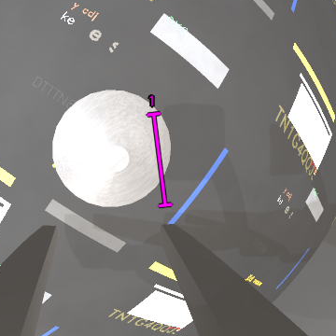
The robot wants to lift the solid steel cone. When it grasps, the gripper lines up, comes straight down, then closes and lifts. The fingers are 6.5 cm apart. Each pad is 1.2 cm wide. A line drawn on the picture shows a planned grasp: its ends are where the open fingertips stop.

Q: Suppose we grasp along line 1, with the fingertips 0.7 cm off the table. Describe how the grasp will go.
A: It slips out as the fingers close.
